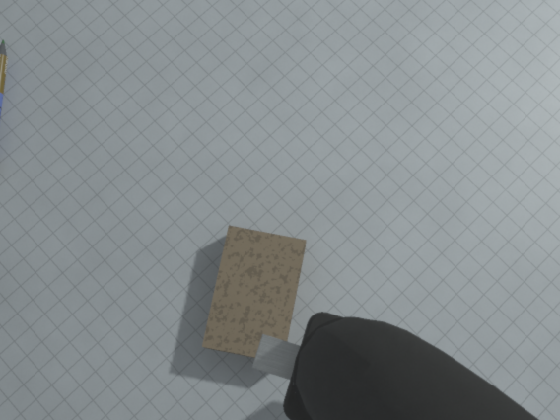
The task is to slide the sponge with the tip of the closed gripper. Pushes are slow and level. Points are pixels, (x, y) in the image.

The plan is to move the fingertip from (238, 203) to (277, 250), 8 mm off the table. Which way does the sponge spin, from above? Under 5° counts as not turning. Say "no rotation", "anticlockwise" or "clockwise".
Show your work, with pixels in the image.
In the image, it goes mostly down.
The center of mass is at (255, 294).
The push's line passes right of the center of mass.
Pushing down, right of the center of mass, turns it clockwise.
Answer: clockwise
